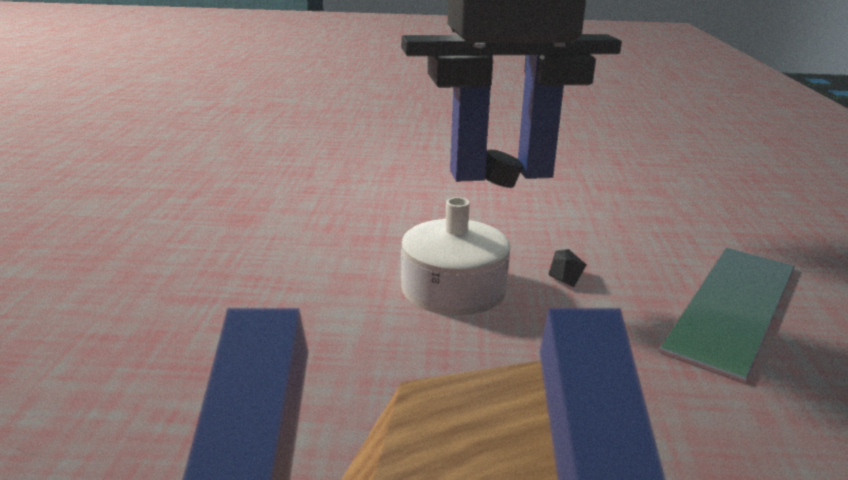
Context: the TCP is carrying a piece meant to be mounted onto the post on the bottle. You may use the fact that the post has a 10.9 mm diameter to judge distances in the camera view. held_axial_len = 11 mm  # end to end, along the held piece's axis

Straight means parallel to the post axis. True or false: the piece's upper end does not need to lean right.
true

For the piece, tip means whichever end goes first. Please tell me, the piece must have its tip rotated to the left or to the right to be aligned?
To the right.

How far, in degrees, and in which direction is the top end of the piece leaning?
18° to the right

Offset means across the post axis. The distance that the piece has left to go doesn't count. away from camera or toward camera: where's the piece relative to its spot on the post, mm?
away from camera, 8.5 mm

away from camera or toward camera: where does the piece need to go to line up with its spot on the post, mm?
toward camera, 8.5 mm

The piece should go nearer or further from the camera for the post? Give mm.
Nearer, 8.5 mm.

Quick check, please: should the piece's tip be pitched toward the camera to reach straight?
No

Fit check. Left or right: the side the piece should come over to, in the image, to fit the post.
Left
